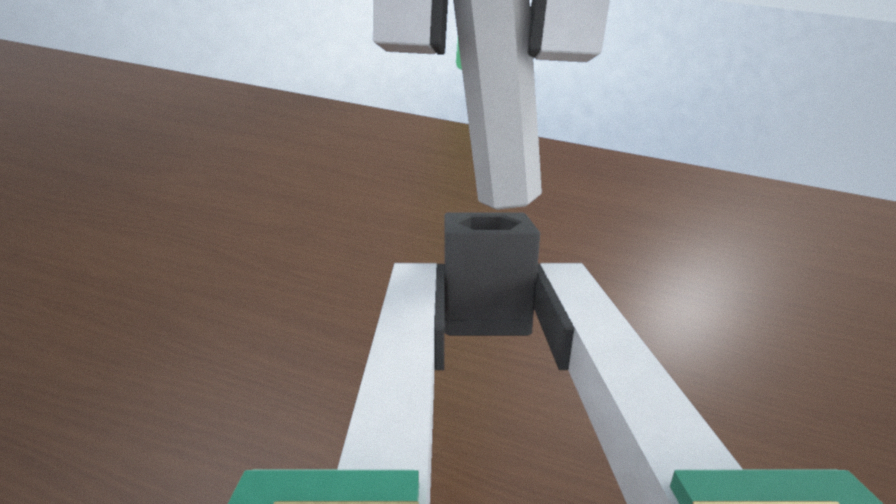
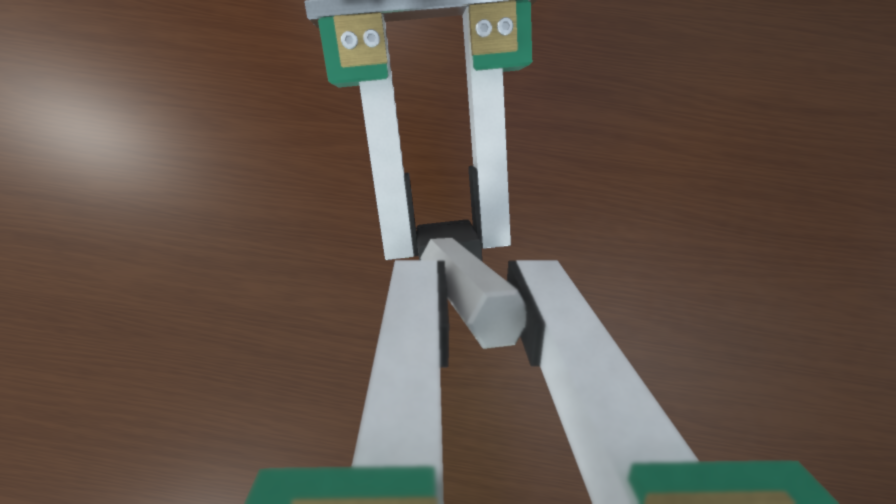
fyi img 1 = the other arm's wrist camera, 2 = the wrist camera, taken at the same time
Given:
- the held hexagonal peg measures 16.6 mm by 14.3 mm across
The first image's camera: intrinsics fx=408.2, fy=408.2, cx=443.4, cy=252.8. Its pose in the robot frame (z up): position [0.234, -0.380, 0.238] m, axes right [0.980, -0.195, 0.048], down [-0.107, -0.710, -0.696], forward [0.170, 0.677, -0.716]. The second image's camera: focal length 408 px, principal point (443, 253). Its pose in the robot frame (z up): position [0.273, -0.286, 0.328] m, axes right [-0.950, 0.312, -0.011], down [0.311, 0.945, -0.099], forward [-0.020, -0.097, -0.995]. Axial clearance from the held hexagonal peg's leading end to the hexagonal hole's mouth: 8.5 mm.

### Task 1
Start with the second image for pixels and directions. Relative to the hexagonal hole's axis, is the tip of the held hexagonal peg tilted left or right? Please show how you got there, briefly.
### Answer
Tip at (441, 256)
50 mm back along its center line: (482, 300)
If it were straight, that would be at (455, 320)
The difference has a component of 30.9 px right
At about 3.69 px/mm, that's 30.9 / 3.69 = 8.4 mm
Its back end leans asin(8.4 / 50) = 10° that way, so its tip points left
Answer: Left

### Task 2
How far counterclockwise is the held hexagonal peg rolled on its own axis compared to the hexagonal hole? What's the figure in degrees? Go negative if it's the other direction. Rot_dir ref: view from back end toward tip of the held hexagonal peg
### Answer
-6

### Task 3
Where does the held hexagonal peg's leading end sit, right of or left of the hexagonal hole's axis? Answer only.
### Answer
Left

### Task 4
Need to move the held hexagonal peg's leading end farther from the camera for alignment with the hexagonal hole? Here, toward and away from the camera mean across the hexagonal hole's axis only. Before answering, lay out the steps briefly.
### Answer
The second image: tip at (441, 256), hexagonal hole at (451, 269)
The first image: tip at (509, 200), hexagonal hole at (488, 221)
Let g be the gap along the axis, d the offset away from the second image's camera, and s the offset to the right in the second image
s ≈ -2.9 mm
In the second image it looks -6.1 mm out along the axis: 0.39 g + 0.92 d + 0.02 s = -6.1
In the first image it looks 5.8 mm out along the axis: 0.97 g + 0.25 d - 0.06 s = 5.8
Solving: g = 8.4 mm, d = -10.1 mm
Answer: Yes

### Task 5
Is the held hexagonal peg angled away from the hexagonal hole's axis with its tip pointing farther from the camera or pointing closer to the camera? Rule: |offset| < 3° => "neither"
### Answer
Farther
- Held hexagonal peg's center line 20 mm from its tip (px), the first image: (502, 122)
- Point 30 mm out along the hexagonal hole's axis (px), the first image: (492, 113)
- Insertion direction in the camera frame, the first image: [0.00, 0.94, 0.33]
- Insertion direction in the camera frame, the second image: [-0.09, -0.34, 0.94]
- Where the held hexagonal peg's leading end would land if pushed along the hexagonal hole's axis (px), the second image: (439, 248)
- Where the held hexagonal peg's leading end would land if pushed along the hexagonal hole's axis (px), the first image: (508, 230)
